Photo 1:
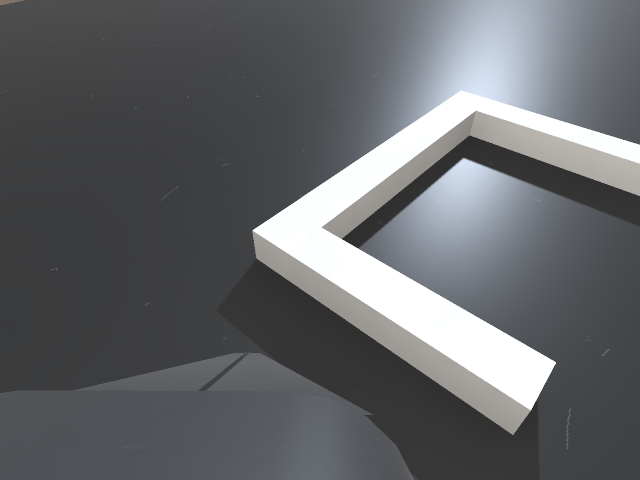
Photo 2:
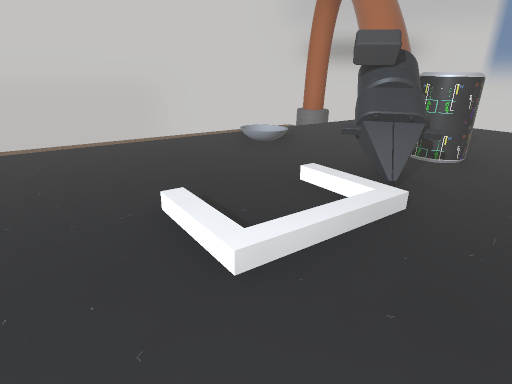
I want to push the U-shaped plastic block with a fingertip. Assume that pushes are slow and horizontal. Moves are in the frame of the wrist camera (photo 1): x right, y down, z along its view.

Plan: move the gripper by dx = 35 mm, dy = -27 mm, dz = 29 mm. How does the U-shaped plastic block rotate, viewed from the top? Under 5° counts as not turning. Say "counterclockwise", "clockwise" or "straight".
straight

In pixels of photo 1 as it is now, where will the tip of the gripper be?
(355, 267)
